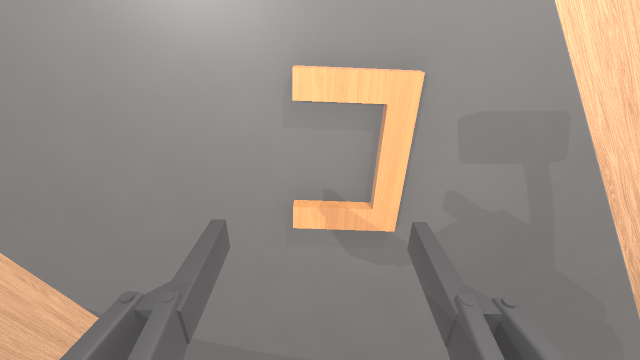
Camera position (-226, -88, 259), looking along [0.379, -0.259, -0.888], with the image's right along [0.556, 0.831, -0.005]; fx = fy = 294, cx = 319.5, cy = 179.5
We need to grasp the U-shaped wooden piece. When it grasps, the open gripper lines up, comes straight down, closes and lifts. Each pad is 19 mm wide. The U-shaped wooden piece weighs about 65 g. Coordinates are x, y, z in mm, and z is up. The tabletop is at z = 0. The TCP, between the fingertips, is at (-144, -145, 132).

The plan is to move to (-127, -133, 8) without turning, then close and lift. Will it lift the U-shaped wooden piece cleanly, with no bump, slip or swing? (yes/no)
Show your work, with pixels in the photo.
Open fingertips: (287, 157) and (393, 158)
Their height above the table: 8 mm
Way in: a finger hits the U-shaped wooden piece at (404, 150).
Answer: no
